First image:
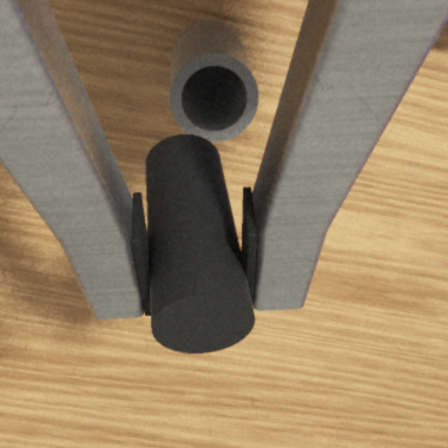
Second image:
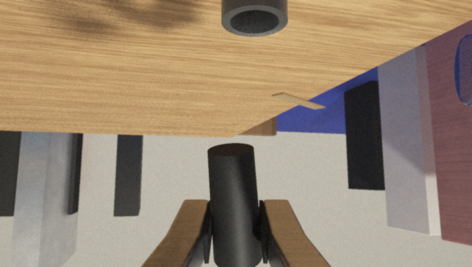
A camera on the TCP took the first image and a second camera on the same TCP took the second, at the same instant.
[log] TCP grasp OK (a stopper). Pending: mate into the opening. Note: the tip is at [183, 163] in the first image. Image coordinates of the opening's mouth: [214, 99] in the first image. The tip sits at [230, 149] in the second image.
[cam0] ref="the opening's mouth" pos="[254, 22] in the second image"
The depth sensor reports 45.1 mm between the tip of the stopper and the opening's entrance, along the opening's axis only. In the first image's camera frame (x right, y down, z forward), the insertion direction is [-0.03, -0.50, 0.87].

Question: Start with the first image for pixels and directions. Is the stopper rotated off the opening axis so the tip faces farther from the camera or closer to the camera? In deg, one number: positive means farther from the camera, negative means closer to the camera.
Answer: -21
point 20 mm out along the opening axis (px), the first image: [217, 122]
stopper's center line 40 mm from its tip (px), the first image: [203, 321]
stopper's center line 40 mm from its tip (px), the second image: [237, 254]
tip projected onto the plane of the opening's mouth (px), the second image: [230, 22]
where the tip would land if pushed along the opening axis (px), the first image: [182, 101]
